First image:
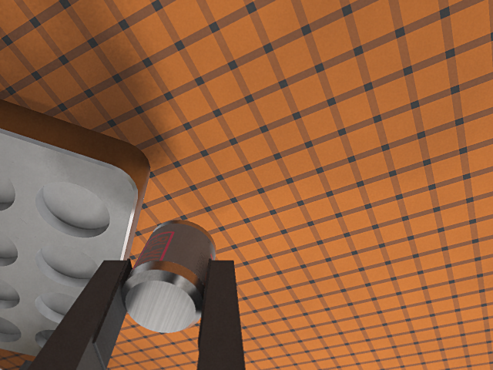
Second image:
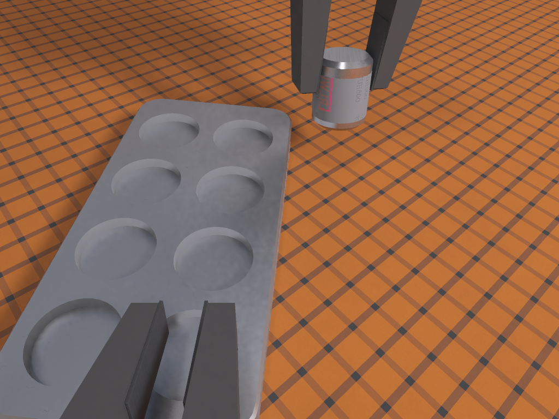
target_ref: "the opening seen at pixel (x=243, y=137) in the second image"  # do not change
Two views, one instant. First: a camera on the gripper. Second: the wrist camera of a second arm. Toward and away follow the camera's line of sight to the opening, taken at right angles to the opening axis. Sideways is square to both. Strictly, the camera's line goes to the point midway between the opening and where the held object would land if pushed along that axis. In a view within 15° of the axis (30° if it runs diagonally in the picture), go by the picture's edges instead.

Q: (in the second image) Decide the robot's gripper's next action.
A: Swing the gripped container's back end 4° to the right and 9° nearer to the camera, pivoting on its leading end. Move the gripped container 42.7 mm to the left and 7.3 mm nearer to the camera. Then push it straight in.
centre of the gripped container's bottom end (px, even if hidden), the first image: [183, 245]
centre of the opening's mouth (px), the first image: [73, 211]
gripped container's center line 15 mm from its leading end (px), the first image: [173, 273]
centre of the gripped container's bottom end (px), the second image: [338, 120]
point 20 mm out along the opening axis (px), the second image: [242, 98]
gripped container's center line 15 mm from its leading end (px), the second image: [341, 88]
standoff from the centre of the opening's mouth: 7.9 mm
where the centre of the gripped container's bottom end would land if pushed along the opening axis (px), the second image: [335, 134]
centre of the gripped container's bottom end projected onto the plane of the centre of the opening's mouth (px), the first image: [188, 230]

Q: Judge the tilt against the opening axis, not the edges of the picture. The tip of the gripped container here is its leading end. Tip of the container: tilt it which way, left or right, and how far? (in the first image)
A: 5° to the left

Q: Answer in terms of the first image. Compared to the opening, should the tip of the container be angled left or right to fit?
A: Left.
